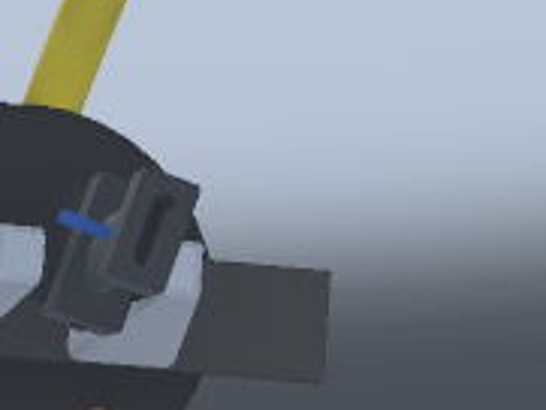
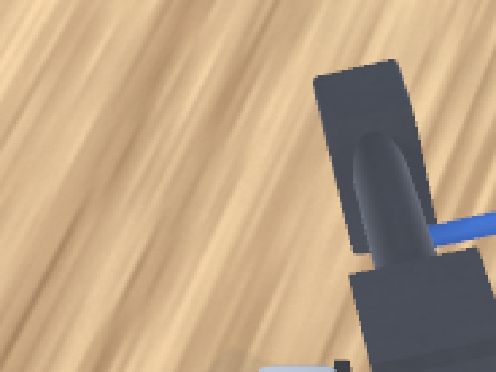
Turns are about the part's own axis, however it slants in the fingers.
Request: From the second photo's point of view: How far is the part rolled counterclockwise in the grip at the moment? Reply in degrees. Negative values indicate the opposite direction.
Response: +16
